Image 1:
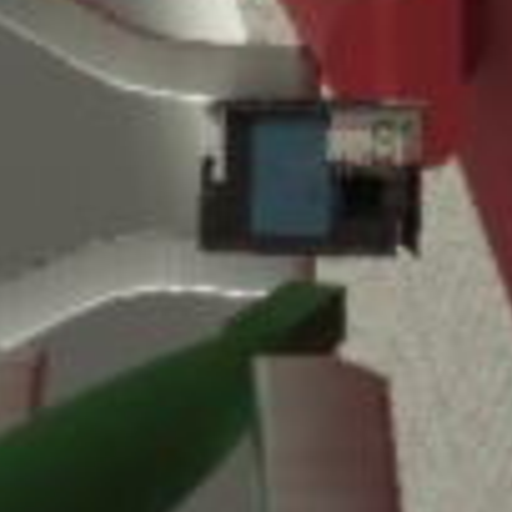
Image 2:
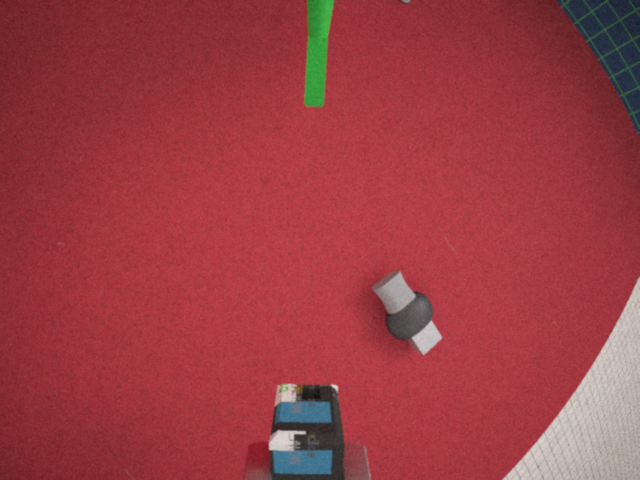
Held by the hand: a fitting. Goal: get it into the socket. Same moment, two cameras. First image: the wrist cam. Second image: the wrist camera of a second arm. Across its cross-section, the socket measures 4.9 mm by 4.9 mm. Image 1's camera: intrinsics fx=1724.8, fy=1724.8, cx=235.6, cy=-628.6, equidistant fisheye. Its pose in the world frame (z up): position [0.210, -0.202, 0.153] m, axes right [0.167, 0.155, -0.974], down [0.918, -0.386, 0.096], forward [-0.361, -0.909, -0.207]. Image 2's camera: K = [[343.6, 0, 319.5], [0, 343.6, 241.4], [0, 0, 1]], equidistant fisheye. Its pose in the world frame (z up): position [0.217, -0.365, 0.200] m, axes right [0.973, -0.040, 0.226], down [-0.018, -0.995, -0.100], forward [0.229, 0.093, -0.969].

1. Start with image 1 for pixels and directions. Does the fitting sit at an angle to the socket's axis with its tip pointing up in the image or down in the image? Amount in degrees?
1 deg up
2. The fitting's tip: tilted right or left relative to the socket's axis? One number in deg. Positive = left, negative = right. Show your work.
Tip at (319, 309)
30 mm back along its center line: (179, 412)
If it were straight, that would be at (280, 406)
The difference has a component of 102.8 px left
At about 18.15 px/mm, that's 102.8 / 18.15 = 5.7 mm
Its tail end leans asin(5.7 / 30) = 11° that way, so its tip points right
Answer: -11
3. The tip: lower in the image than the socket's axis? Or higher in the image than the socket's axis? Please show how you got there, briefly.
Tip at (319, 309), socket at (362, 197)
Gap along the axis ≈ 72.8 mm
Pushed straight in, it lands at (363, 191)
Its miss has a component of 5.7 px up in the image
Scale that way ≈ 8.53 px/mm
Offset = 5.7 / 8.53 = 0.7 mm
Answer: Higher
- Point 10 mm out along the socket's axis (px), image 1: (358, 208)
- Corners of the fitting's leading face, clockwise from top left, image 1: (294, 283), (345, 286), (343, 335), (293, 331)
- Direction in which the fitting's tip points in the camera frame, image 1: [0.30, 0.31, 0.90]
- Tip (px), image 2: (313, 106)
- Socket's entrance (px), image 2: (311, 393)
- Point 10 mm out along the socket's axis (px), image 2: (311, 362)
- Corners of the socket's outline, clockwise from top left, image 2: (302, 388), (320, 388), (320, 398), (301, 398)
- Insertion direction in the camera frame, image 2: [-0.02, 0.98, 0.17]
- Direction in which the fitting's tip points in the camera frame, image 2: [-0.06, 0.93, 0.35]
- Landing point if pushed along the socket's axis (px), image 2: (308, 393)
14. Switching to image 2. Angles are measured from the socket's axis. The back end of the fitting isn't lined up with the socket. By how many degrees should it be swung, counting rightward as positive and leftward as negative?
-2°
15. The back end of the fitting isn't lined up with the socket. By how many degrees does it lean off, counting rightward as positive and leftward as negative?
+2°
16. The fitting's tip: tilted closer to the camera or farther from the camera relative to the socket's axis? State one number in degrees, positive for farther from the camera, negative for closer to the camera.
11
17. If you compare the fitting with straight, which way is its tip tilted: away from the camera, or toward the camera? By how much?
Away from the camera, 11 degrees
